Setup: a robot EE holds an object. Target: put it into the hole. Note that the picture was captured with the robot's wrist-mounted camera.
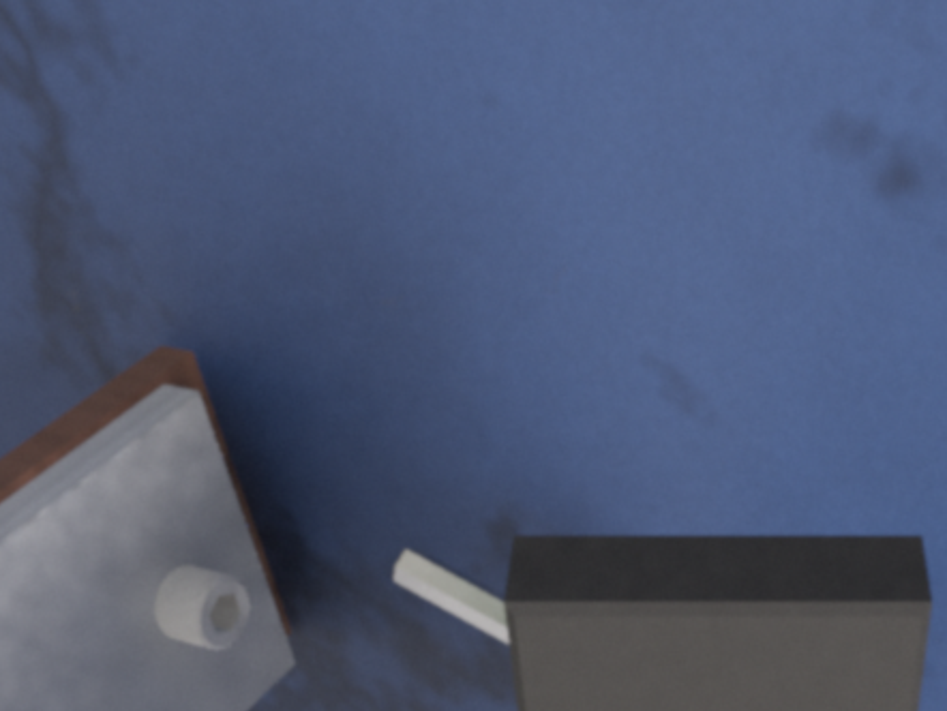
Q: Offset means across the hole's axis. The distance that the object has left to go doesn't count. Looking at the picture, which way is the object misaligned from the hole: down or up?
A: Up
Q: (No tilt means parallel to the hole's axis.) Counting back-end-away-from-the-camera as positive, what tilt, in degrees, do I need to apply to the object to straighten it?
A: -15 degrees
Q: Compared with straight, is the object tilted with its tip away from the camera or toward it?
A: It's tilted with its tip toward the camera.
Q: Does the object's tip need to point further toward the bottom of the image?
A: Yes
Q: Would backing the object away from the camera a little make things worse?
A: No
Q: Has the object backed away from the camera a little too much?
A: No
